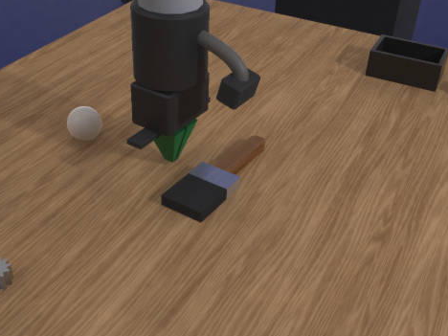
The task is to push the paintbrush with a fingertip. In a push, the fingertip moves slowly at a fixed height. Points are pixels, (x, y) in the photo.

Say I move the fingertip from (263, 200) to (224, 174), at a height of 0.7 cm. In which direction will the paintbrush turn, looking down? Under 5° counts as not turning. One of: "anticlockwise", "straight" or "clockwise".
anticlockwise
